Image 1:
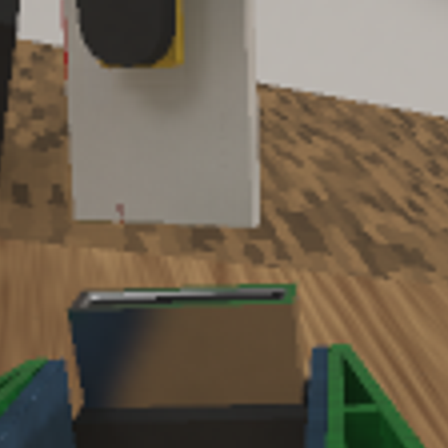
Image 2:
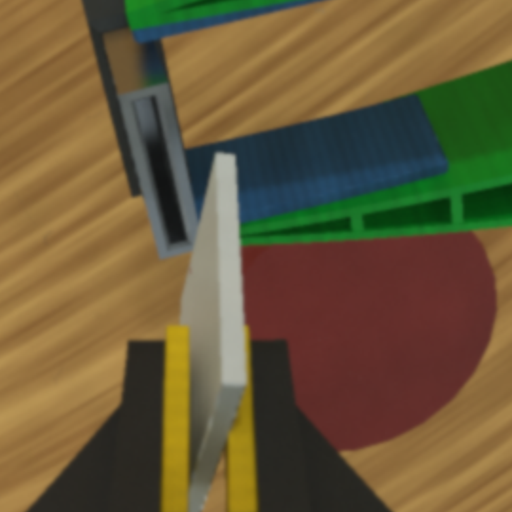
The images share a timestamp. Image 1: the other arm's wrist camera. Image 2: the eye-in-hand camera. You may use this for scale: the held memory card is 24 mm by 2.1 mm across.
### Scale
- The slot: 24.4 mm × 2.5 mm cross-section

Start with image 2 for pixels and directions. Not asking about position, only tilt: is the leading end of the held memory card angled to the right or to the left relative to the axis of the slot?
Right
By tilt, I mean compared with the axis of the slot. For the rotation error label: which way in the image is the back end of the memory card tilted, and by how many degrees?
Left, 12°
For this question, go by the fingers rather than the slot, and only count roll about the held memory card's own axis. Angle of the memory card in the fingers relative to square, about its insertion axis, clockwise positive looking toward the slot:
+9°
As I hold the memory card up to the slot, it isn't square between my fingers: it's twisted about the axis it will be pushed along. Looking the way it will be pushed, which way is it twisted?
Clockwise
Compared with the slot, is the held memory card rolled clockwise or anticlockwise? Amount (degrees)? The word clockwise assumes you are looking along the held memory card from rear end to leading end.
18° clockwise
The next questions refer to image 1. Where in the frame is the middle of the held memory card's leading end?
(164, 223)
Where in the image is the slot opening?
(184, 296)
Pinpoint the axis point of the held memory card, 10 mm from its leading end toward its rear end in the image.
(160, 137)
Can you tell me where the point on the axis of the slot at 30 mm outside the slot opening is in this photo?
(152, 53)
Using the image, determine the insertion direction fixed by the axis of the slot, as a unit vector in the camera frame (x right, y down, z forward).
[0.06, 0.94, 0.34]
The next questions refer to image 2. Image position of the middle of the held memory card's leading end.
(206, 231)
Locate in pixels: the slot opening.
(163, 177)
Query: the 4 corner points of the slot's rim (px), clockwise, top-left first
(135, 103), (156, 97), (189, 242), (170, 247)
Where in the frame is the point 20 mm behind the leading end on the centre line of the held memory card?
(208, 364)
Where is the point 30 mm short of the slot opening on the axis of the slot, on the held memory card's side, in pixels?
(221, 359)
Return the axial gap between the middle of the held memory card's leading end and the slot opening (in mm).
10.8
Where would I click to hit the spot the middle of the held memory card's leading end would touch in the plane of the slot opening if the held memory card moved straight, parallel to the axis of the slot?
(186, 174)
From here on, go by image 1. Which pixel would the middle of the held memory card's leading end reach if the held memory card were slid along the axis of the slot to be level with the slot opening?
(175, 306)
